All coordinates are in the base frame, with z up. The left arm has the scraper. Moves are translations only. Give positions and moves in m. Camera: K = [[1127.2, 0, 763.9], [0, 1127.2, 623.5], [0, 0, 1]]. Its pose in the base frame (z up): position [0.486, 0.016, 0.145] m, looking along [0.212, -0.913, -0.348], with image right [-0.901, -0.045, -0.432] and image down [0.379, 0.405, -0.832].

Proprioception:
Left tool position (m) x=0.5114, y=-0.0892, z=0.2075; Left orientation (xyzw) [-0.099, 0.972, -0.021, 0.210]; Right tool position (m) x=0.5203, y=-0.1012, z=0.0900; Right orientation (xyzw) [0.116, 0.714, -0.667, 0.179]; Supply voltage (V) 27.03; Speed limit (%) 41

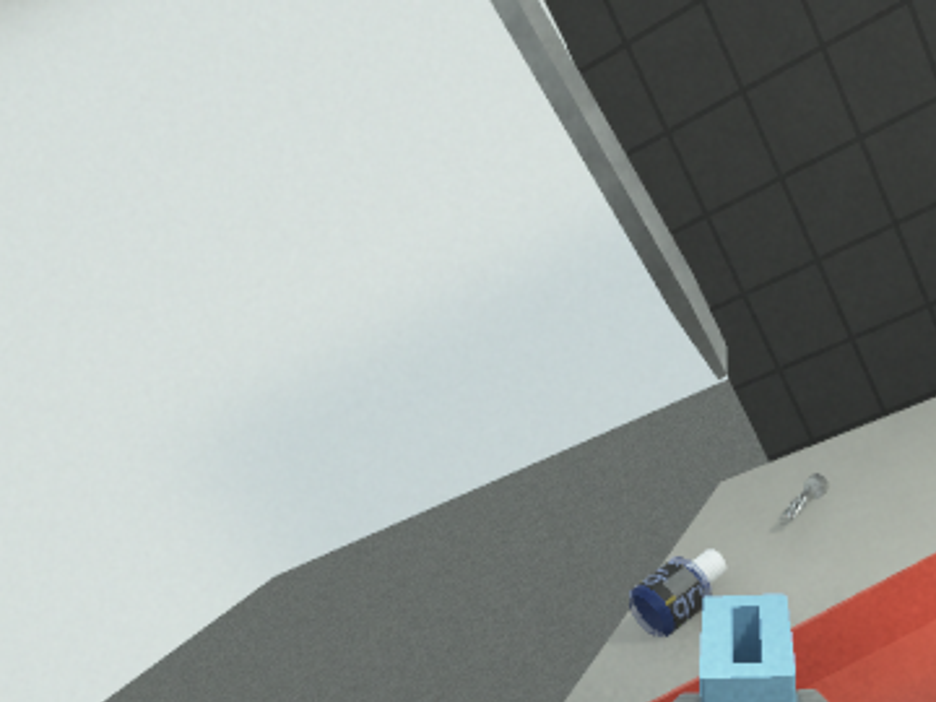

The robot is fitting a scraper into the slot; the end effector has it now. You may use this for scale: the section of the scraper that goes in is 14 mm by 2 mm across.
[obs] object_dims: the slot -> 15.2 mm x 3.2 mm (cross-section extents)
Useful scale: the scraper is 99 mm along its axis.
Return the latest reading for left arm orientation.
[-0.099, 0.972, -0.021, 0.210]
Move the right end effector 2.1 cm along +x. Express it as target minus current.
x=0.0210, y=0.0000, z=0.0000
